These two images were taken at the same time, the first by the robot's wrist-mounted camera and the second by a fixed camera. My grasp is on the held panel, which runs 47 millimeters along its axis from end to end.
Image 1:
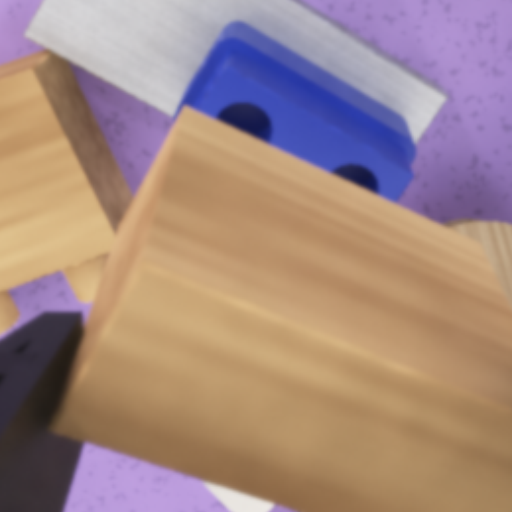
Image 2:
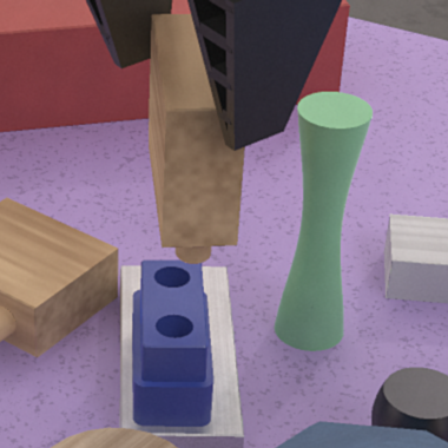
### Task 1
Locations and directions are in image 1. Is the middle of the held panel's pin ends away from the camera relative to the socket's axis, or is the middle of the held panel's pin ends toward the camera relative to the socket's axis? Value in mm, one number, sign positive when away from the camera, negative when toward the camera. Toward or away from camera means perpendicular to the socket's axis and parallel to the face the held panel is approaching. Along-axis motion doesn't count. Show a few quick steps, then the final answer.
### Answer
Image 1: tip at [304, 197], socket at [298, 160]
Image 2: tip at [189, 228], socket at [173, 301]
Let g be the gap along the axis, d the offset away from image 1's camera, and s the offset to the right in image 1
s ≈ 0.9 mm
In image 1 it looks 5.1 mm out along the axis: 0.37 g + 0.93 d - 0.01 s = 5.1
In image 2 it looks 17.8 mm out along the axis: 0.8 g - 0.34 d - 0.49 s = 17.8
Solving: g = 21.5 mm, d = -3.1 mm
Answer: -3.1

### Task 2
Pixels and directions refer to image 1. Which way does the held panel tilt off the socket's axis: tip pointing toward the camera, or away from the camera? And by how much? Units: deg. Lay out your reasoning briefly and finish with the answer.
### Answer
Tip at [304, 197]
30 mm back along its center line: [316, 321]
If it were straight, that would be at [306, 315]
The difference has a component of 6.5 px away from the camera
At about 8.28 px/mm, that's 6.5 / 8.28 = 0.8 mm
Its rear end leans asin(0.8 / 30) = 2° that way, so its tip points toward the camera
Answer: toward, 2°

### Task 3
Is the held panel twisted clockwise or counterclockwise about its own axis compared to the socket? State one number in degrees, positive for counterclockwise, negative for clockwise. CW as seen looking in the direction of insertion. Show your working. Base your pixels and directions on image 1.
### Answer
Across its tip, its midline runs from [208, 154] to [393, 237]
Matched to the socket, that would run from [211, 149] to [390, 242]
So it's rolled about 3° counterclockwise
Answer: 3

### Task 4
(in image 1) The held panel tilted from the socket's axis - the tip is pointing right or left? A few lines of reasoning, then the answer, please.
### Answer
Tip at [304, 197]
30 mm back along its center line: [316, 321]
If it were straight, that would be at [306, 315]
The difference has a component of 10.0 px right
At about 9.5 px/mm, that's 10.0 / 9.5 = 1.1 mm
Its rear end leans asin(1.1 / 30) = 2° that way, so its tip points left
Answer: left

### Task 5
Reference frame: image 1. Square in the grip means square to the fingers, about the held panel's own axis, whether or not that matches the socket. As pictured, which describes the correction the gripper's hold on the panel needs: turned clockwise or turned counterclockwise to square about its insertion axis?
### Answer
It needs to be turned counterclockwise.

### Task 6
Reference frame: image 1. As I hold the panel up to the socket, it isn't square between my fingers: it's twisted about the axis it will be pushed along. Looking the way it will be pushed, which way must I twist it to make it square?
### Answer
Counterclockwise
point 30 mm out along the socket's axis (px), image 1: [297, 246]
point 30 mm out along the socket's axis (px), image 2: [177, 201]
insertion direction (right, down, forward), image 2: [-0.01, 0.79, 0.61]
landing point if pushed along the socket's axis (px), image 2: [185, 299]
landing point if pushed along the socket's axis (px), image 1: [303, 142]
